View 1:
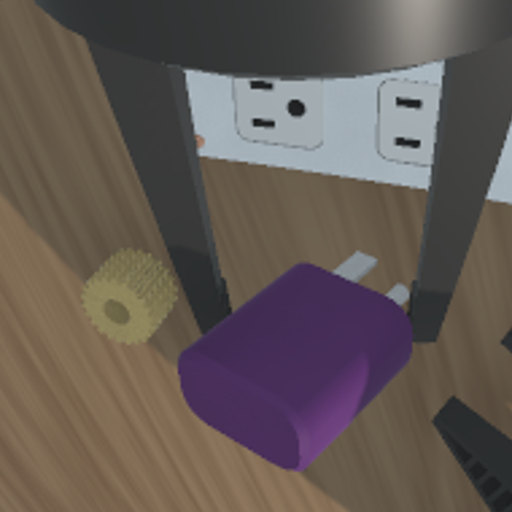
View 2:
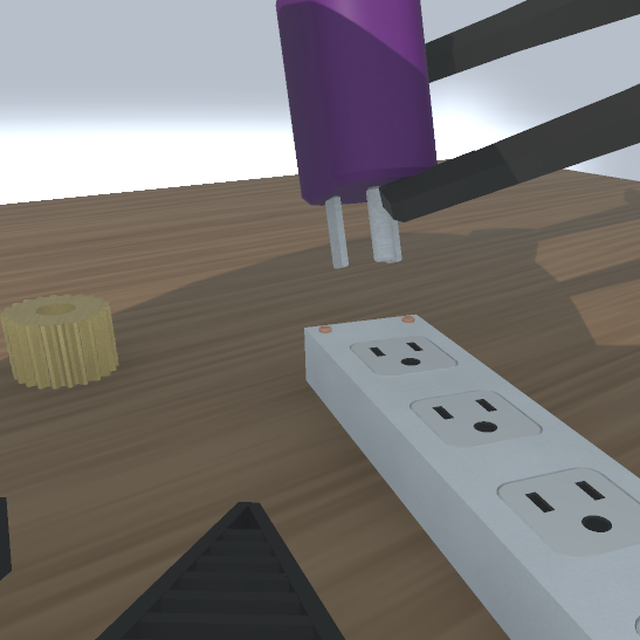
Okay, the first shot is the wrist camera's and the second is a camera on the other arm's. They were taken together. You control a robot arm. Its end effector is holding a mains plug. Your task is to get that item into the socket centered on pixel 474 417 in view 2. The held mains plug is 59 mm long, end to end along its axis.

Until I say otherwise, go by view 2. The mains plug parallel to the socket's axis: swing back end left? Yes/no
No
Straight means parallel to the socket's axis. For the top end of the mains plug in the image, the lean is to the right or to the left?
left
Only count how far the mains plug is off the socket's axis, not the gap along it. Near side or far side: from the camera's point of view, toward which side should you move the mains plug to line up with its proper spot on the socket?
Far side
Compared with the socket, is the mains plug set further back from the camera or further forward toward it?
Further forward
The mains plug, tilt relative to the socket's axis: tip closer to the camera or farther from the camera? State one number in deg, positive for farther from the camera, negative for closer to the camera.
-17
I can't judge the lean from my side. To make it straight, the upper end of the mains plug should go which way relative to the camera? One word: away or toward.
toward
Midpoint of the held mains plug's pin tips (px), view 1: x=383, y=283
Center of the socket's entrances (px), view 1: x=425, y=125
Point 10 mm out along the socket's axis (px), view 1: x=418, y=140
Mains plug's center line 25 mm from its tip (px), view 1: x=327, y=333
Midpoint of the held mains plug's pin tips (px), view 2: x=375, y=263
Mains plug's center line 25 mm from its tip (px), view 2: x=361, y=144
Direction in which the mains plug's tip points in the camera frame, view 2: [0.12, 0.98, 0.17]
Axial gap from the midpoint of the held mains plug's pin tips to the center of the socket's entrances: 42 mm
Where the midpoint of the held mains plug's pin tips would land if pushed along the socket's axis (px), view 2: x=374, y=432
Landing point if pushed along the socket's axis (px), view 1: x=416, y=205
